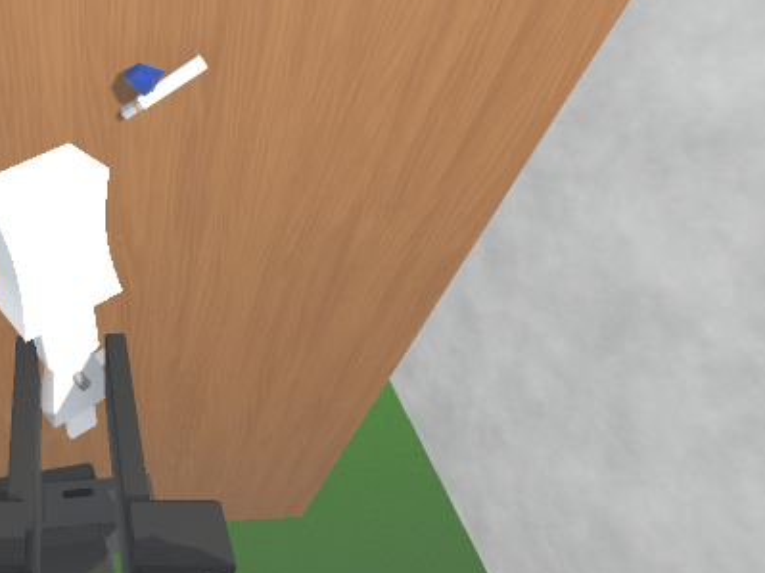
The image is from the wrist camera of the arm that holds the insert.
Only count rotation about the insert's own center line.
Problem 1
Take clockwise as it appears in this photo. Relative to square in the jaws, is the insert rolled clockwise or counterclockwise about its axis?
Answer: Counterclockwise

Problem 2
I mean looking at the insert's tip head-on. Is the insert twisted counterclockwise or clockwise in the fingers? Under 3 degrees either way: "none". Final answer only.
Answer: Clockwise

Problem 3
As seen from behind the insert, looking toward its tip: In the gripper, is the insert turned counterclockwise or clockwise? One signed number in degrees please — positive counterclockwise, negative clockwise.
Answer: 31

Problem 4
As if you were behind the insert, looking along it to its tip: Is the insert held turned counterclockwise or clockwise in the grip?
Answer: Counterclockwise
